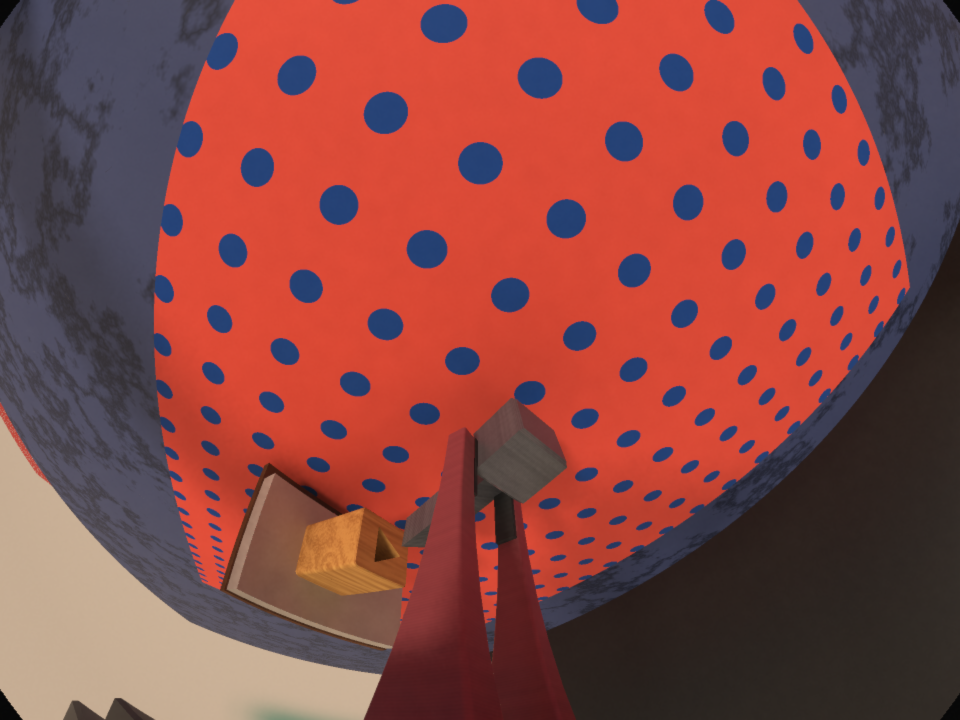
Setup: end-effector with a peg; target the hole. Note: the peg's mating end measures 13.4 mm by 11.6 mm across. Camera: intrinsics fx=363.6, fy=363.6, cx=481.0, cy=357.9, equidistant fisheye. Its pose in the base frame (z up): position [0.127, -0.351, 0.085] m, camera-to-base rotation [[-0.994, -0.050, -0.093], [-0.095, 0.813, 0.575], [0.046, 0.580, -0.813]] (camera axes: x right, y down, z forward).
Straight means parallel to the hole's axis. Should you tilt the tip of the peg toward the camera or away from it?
toward
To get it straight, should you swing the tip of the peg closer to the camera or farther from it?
closer
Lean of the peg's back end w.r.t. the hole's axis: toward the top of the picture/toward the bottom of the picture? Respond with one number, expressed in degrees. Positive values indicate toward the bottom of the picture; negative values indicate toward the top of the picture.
-17
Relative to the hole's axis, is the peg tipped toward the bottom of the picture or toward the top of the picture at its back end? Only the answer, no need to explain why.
up
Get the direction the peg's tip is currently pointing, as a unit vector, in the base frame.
[0.61, 0.77, 0.19]
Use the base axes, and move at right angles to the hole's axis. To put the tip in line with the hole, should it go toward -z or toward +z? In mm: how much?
1.3 mm +z
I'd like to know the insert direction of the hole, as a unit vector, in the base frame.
[0.80, 0.60, 0.00]
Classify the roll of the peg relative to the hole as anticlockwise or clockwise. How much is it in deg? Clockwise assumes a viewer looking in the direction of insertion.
13 deg clockwise
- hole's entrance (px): (384, 548)
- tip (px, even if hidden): (412, 538)
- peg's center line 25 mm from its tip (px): (460, 499)
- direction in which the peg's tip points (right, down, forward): [-0.67, 0.70, 0.23]
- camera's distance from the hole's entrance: 13.4 cm
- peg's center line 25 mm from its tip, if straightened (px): (475, 519)
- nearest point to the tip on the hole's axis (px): (411, 541)
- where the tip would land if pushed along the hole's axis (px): (385, 545)
